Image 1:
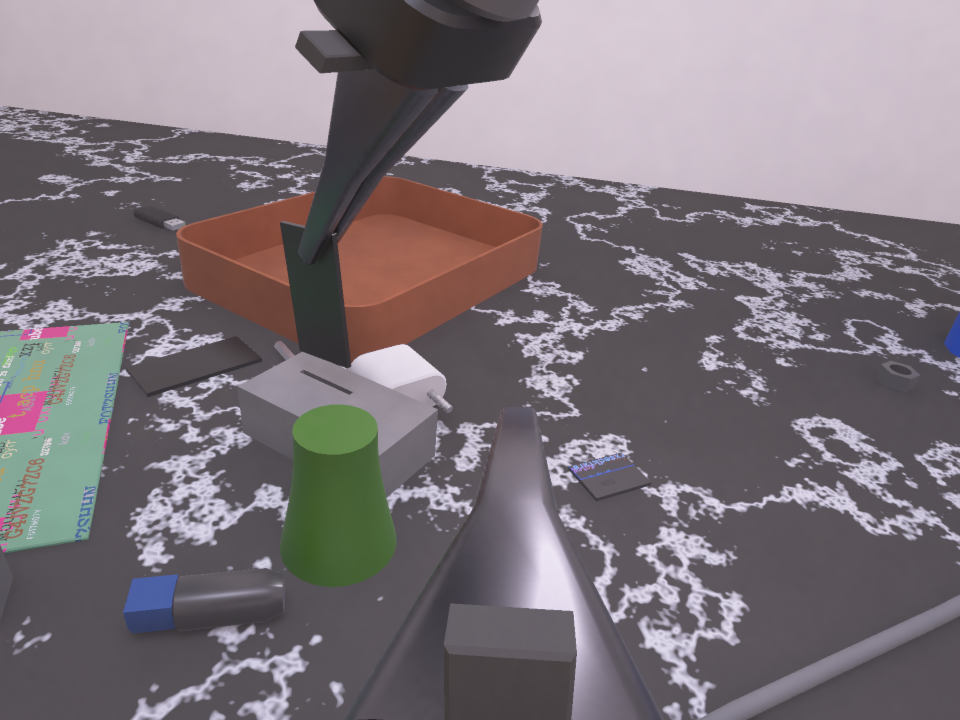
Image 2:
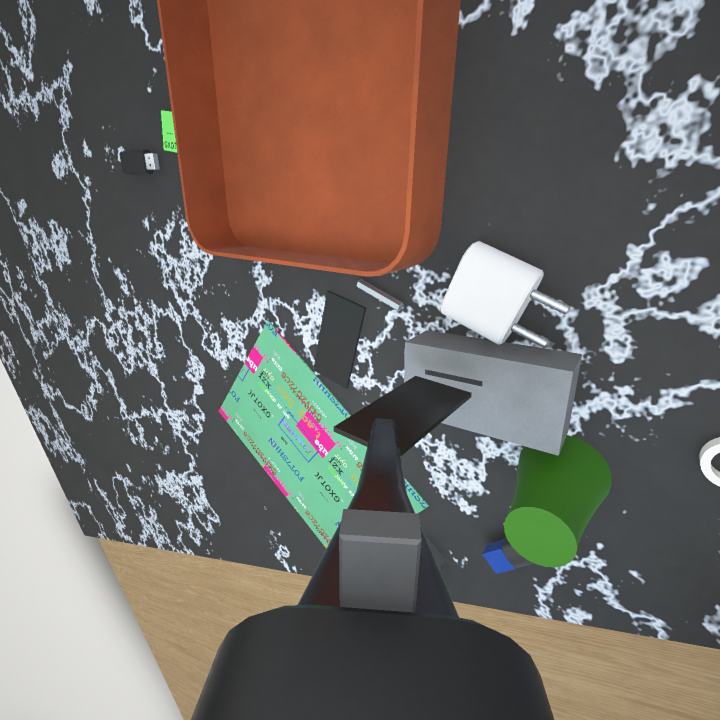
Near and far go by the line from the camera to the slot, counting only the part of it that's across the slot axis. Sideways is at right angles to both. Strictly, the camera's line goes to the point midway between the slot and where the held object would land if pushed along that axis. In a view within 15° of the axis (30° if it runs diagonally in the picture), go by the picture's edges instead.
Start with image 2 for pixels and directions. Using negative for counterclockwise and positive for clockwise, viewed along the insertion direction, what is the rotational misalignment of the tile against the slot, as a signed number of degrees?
+2°

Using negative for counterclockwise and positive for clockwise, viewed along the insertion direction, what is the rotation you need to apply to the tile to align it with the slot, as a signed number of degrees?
-2°

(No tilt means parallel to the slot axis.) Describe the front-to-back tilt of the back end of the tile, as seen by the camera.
Leaning away from the camera

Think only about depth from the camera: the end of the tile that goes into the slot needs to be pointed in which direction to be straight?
Away from the camera
